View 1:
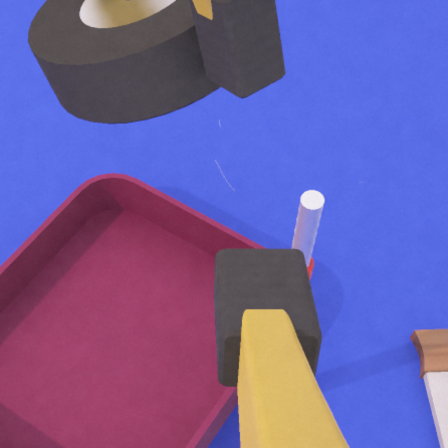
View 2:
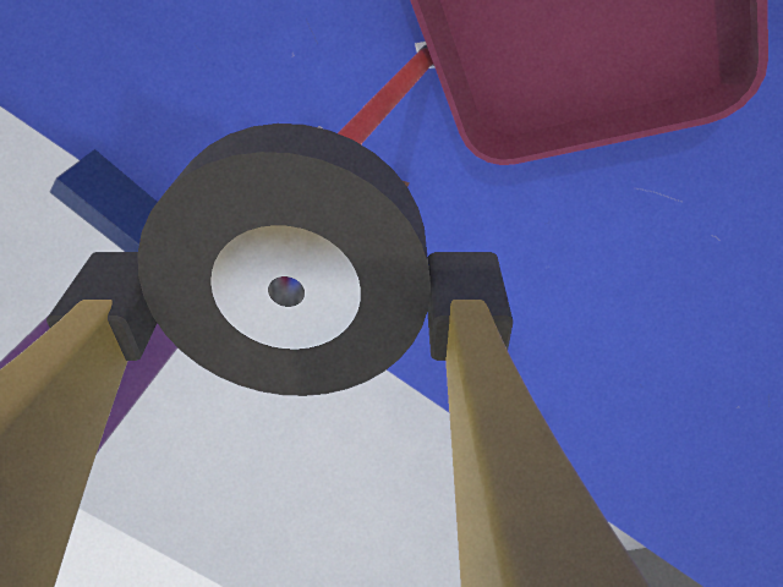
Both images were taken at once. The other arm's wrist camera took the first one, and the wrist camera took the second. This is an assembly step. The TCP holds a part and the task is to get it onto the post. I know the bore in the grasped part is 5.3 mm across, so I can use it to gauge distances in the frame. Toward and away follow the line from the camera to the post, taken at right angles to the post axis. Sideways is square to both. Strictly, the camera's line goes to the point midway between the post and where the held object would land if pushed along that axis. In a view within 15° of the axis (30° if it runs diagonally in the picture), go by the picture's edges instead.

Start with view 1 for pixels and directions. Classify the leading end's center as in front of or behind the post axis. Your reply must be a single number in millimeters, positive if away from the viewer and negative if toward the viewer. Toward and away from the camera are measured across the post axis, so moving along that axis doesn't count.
8.2
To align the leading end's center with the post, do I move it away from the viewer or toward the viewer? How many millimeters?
Toward, 8.2 mm
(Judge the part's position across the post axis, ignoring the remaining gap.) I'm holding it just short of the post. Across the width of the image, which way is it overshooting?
To the left.
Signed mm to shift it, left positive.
-31.8 mm
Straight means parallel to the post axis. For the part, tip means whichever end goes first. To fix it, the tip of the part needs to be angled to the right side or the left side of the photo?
It needs to be angled to the left side.
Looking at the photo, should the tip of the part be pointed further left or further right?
It should be pointed further left.
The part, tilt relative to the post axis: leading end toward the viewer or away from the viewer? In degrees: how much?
Toward, 12 degrees
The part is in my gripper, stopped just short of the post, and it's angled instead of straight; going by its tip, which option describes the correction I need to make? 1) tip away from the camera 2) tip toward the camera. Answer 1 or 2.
1
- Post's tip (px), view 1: (312, 199)
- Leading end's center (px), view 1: (160, 54)
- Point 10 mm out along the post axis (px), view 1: (318, 170)
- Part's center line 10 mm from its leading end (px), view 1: (141, 4)
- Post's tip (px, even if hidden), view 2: (272, 221)
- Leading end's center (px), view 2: (298, 249)
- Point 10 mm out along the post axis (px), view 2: (250, 244)
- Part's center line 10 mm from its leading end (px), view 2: (288, 283)
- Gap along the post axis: 32.0 mm
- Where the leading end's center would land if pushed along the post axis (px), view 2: (370, 161)
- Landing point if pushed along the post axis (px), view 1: (170, 163)
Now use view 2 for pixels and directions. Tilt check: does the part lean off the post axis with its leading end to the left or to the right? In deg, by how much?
Left, 11 degrees
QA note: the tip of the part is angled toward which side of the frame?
Left
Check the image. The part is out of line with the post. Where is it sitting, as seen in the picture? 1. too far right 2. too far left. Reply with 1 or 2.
1
